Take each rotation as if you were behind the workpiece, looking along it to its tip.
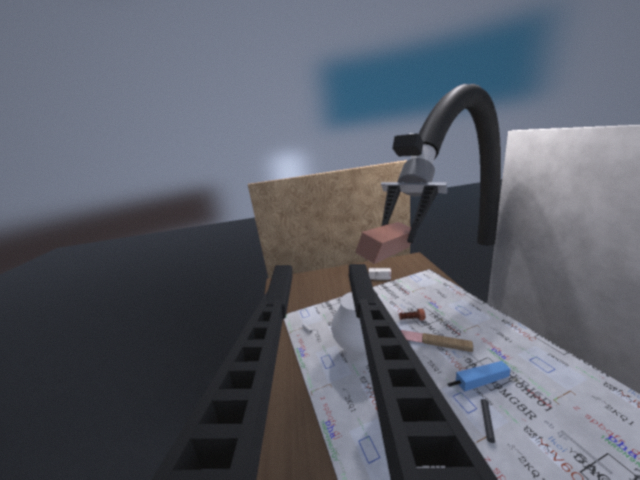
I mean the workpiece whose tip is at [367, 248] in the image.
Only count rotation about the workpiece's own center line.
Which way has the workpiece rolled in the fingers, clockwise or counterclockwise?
Counterclockwise
